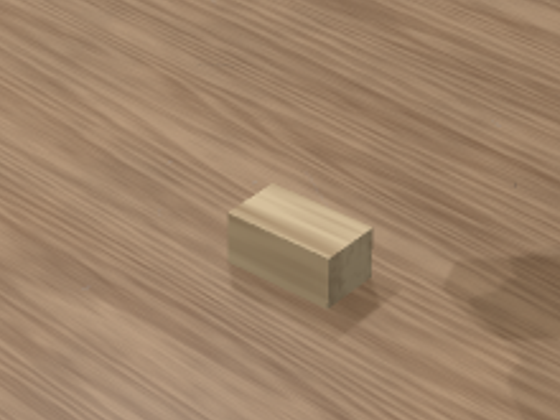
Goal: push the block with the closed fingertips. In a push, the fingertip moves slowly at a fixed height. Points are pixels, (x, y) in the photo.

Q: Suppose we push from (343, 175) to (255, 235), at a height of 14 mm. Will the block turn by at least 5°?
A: Yes
